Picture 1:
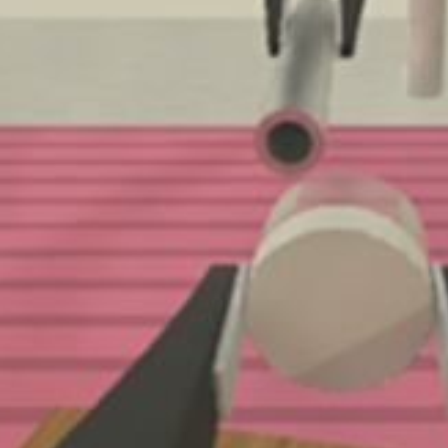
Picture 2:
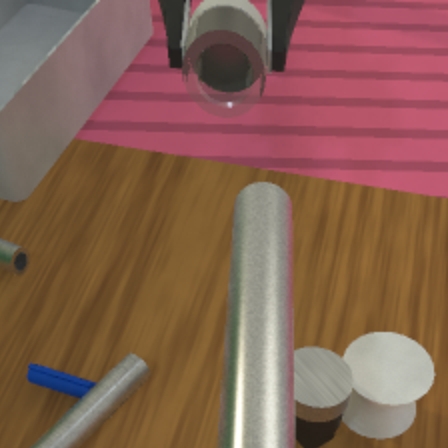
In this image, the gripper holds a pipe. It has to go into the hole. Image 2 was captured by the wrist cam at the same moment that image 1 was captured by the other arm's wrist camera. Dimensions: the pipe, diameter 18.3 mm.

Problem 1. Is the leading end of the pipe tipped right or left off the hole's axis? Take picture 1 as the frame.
right
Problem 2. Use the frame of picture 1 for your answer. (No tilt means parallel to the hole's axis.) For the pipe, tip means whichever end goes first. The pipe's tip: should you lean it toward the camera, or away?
toward
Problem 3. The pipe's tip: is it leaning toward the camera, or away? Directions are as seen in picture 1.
away
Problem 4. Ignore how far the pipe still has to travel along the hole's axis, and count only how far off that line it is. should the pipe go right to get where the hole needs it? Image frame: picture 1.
yes
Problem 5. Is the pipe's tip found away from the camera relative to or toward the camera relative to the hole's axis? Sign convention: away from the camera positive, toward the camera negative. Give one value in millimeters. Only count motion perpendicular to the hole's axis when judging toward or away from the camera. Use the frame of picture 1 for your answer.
4.6
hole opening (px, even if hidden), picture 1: (344, 249)
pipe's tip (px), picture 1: (289, 143)
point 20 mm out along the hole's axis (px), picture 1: (348, 208)
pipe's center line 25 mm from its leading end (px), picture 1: (296, 109)
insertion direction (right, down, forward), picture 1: [-0.04, 0.45, -0.89]
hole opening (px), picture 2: (224, 76)
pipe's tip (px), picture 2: (263, 209)
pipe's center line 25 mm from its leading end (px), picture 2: (261, 263)
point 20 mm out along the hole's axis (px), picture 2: (220, 110)
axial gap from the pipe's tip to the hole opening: 67.0 mm
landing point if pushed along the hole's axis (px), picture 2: (270, 82)
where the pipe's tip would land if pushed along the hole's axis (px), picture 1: (252, 253)
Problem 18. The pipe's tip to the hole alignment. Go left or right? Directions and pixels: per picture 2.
left
